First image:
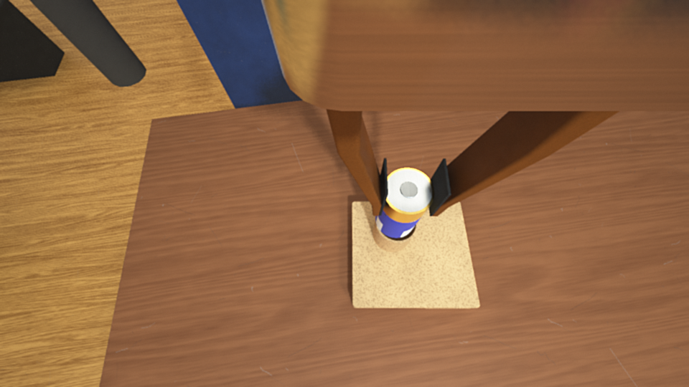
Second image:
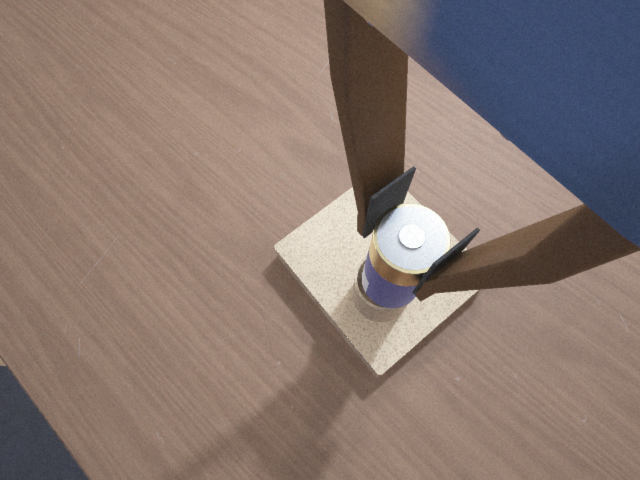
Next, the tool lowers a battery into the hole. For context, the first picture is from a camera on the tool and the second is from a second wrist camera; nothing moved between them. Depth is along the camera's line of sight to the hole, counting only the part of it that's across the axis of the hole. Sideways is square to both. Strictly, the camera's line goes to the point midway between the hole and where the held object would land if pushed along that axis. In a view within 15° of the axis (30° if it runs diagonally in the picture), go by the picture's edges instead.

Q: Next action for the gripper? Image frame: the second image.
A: Shift the battery 2.7 mm left and 1.6 mm farther from the camera. Then slide it straight in.

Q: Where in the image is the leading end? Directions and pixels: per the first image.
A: (394, 218)

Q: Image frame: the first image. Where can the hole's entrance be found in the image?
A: (396, 222)

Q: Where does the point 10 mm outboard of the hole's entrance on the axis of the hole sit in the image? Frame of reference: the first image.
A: (398, 218)

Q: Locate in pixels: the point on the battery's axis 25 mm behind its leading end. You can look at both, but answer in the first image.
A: (399, 209)

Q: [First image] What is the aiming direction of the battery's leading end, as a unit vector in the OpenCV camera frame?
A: [0.02, 0.39, 0.92]

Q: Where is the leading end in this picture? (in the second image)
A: (390, 279)

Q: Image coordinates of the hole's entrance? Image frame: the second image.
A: (385, 279)

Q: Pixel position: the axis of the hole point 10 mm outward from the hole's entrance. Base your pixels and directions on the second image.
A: (387, 274)

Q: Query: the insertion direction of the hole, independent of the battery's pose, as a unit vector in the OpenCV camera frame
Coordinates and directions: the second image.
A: [0.05, 0.37, 0.93]

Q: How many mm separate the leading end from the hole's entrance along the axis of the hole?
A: 7.9 mm

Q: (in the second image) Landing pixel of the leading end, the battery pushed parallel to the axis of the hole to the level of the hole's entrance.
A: (389, 283)

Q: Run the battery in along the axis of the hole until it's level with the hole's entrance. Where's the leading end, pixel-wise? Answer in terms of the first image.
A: (393, 221)
